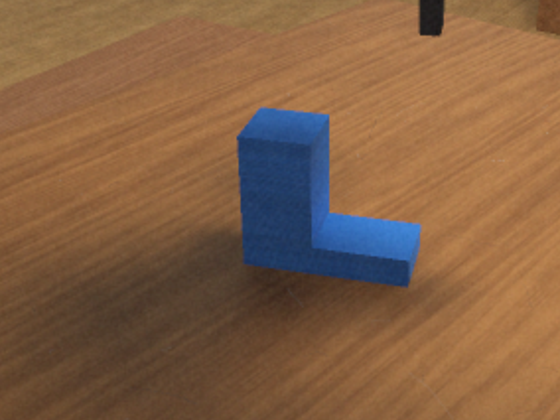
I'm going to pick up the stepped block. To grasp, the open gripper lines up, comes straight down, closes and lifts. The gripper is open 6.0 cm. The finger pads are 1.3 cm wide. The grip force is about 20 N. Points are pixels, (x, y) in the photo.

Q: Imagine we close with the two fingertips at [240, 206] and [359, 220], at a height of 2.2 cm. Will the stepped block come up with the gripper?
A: Yes
